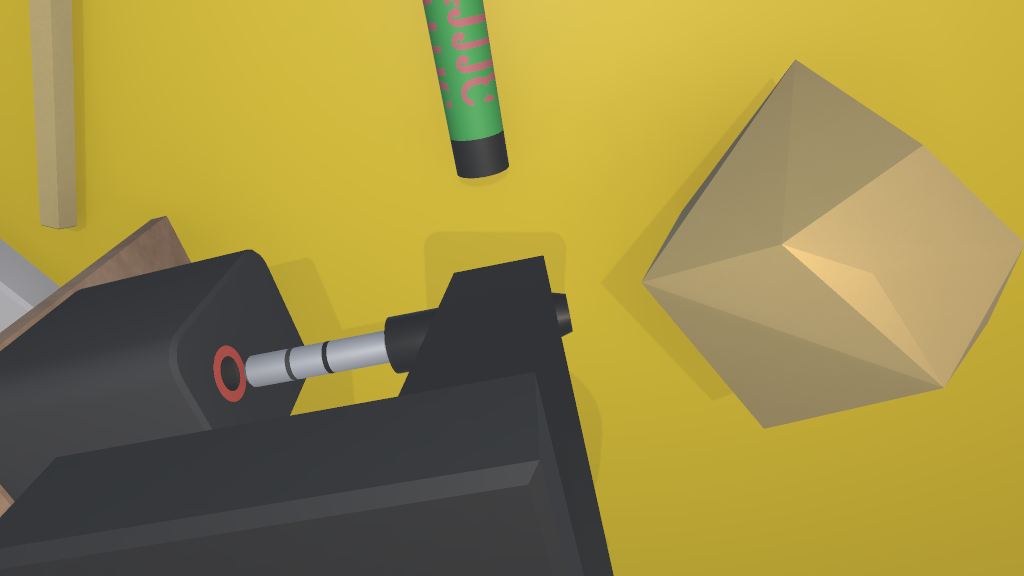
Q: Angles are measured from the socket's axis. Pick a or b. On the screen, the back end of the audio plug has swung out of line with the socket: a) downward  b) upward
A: a

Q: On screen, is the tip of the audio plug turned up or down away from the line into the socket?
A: up

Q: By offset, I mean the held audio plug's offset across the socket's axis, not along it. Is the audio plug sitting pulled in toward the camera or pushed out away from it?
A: Pushed out away from the camera, 3.0 mm.
